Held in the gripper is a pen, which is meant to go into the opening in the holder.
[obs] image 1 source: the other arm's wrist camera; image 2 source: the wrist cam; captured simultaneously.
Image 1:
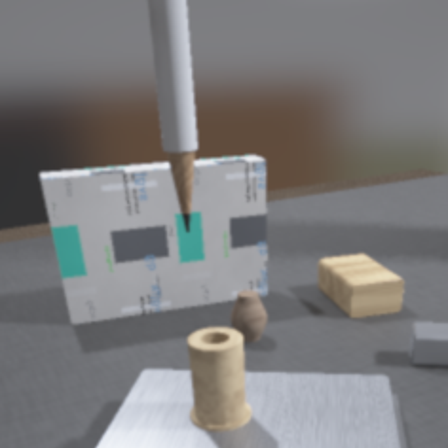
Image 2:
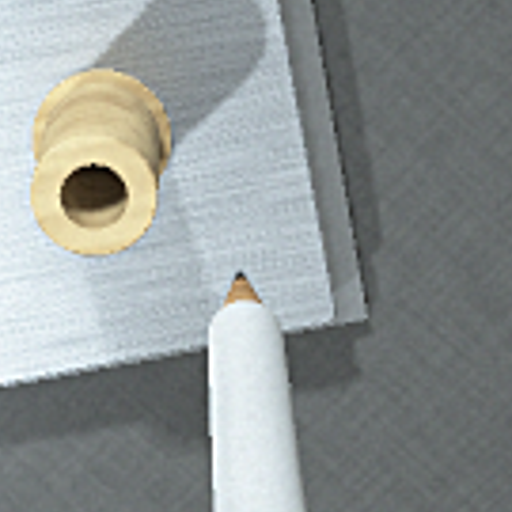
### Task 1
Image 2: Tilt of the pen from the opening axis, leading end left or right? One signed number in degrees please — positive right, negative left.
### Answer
0

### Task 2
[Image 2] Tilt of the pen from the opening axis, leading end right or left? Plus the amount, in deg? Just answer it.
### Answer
0 degrees

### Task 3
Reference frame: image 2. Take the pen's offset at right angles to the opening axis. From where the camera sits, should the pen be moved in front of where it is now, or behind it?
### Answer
behind

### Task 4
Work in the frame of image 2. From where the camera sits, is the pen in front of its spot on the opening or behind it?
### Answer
in front

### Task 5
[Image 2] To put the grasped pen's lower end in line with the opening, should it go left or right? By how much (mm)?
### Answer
22.2 mm left

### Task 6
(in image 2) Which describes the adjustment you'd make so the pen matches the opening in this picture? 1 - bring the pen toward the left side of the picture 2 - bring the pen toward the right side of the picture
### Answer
1
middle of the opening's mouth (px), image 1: (215, 338)
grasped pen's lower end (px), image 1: (187, 232)
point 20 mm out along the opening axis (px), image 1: (211, 286)
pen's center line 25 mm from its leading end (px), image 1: (179, 141)
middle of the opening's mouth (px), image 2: (93, 196)
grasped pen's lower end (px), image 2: (240, 274)
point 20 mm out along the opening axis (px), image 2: (88, 237)
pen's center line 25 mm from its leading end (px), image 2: (245, 341)
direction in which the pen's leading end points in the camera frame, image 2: [0.01, -0.38, 0.93]
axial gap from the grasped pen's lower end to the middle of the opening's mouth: 44.7 mm
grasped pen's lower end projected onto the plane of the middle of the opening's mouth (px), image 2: (231, 178)
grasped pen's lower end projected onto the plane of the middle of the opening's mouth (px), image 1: (200, 364)

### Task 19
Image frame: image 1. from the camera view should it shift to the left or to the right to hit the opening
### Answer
to the right

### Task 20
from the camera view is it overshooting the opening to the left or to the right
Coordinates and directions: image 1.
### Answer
to the left
